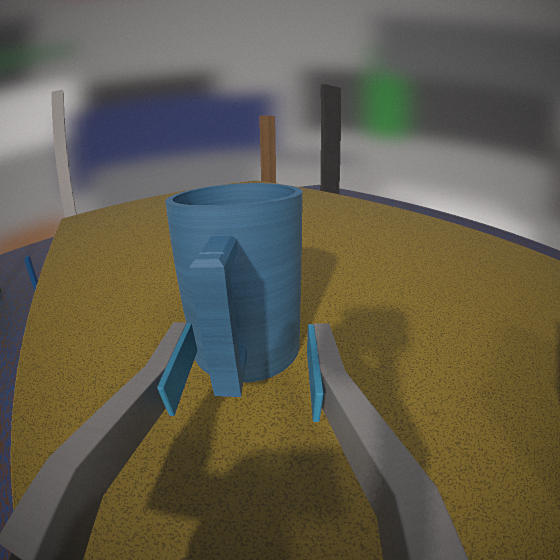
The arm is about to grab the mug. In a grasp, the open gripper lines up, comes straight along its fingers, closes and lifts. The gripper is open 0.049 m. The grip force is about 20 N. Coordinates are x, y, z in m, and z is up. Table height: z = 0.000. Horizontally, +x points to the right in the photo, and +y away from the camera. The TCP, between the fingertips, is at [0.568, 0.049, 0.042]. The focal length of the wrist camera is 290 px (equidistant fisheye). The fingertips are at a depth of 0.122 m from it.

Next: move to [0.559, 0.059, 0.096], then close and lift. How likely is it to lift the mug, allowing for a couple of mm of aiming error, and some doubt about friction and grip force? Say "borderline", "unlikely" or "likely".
unlikely

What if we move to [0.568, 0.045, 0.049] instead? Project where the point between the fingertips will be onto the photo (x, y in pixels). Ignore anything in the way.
[247, 332]

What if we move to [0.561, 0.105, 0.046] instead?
[246, 274]
